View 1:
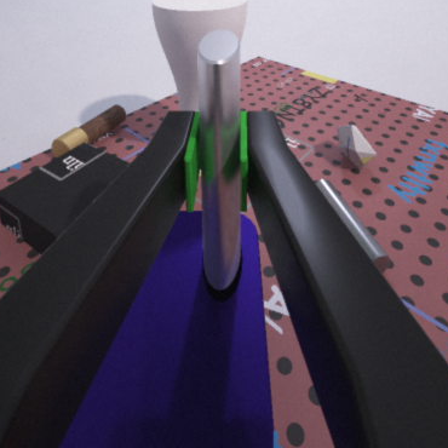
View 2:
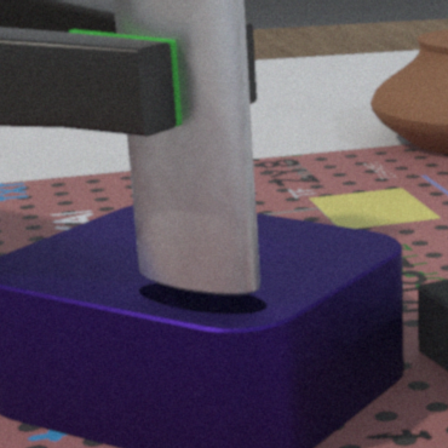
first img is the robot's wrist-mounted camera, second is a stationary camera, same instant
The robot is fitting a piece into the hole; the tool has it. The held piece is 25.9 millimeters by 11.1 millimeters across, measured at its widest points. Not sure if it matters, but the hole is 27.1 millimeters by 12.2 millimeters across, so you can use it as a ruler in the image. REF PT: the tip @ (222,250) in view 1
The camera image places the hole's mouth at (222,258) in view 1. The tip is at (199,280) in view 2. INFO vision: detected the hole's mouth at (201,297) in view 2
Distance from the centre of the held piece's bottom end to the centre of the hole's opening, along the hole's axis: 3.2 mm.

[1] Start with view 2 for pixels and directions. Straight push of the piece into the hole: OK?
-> Yes. It's lined up and straight, so guide it straight in.
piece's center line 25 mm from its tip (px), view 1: (221,179)
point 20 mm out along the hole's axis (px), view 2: (193,191)
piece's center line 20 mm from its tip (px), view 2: (191,173)
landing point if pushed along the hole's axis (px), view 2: (200,297)
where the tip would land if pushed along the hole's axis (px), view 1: (222,259)
